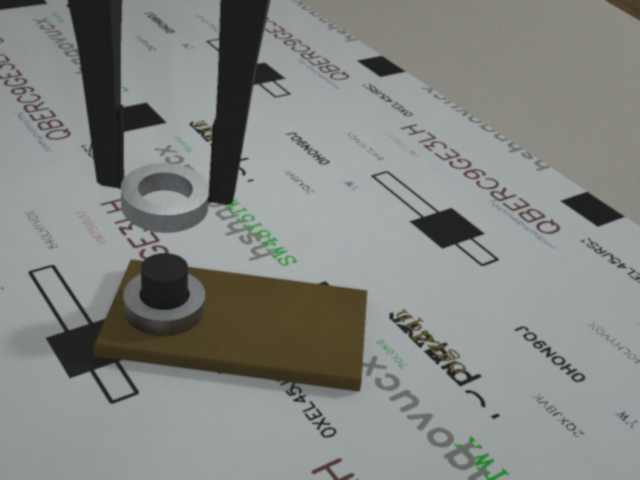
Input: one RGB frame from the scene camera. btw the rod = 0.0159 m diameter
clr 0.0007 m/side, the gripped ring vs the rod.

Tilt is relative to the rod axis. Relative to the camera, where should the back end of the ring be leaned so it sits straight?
Away from the camera
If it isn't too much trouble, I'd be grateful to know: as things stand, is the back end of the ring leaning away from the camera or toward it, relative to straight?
Toward
